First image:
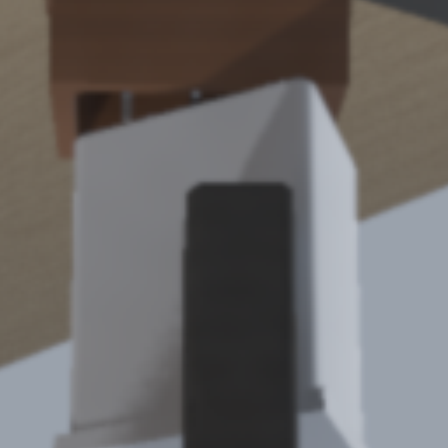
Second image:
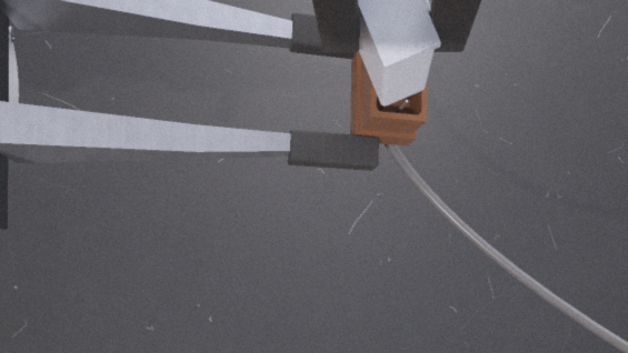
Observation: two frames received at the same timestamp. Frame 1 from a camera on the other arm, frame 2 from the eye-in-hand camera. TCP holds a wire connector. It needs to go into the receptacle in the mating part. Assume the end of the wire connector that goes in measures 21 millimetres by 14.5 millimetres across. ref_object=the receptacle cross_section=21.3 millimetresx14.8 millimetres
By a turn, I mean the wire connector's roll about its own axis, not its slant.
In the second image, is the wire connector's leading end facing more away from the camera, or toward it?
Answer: away
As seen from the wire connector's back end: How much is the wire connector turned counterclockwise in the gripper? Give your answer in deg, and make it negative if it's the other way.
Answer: 23
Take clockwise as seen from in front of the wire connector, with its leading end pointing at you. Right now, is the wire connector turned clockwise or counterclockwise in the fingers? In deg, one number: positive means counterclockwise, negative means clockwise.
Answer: -23
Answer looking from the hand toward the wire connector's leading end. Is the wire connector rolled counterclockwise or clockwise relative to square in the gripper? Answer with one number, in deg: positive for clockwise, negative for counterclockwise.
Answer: -23
